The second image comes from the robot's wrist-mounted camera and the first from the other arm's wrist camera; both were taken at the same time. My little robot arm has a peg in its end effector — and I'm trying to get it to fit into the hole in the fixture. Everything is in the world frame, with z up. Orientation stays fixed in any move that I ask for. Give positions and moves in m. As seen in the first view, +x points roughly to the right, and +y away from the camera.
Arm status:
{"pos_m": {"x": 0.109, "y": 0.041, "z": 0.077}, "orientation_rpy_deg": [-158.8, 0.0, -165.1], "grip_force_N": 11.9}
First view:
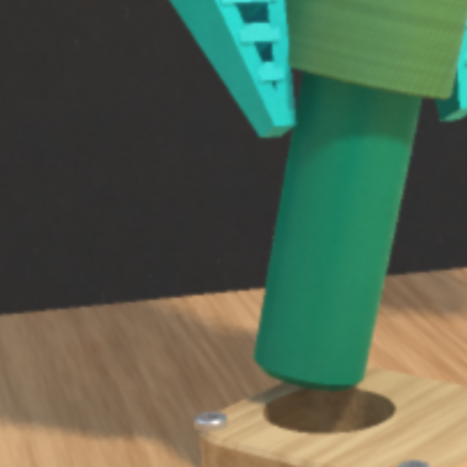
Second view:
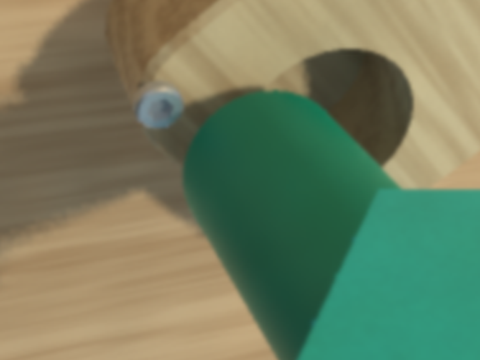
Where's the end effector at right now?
{"x": 0.109, "y": 0.041, "z": 0.077}
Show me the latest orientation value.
[-158.8, 0.0, -165.1]
